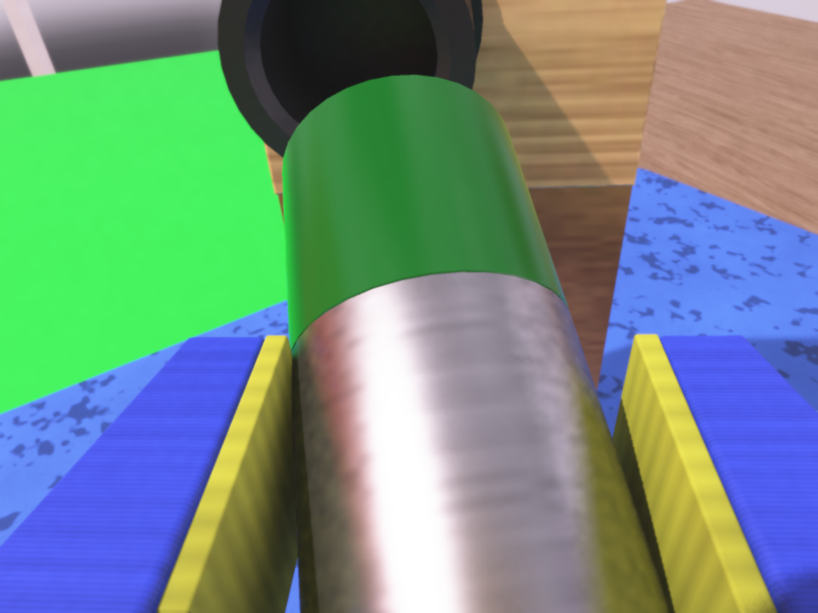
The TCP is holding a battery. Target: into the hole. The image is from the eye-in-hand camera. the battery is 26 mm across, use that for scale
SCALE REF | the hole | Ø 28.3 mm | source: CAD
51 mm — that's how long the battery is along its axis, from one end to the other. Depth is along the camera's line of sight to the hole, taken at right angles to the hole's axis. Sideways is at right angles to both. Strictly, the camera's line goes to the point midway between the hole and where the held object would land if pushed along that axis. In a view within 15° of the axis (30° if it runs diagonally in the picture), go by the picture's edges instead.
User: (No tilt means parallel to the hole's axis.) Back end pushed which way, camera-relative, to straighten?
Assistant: Toward the camera.

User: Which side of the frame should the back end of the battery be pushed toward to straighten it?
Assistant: Left

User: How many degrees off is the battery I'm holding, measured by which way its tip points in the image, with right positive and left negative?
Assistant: -18°
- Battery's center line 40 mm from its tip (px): (465, 533)
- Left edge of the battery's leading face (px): (283, 153)
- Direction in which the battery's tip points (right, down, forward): [-0.15, -0.83, 0.53]
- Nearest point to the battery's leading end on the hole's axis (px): (303, 144)
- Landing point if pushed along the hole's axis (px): (414, 83)
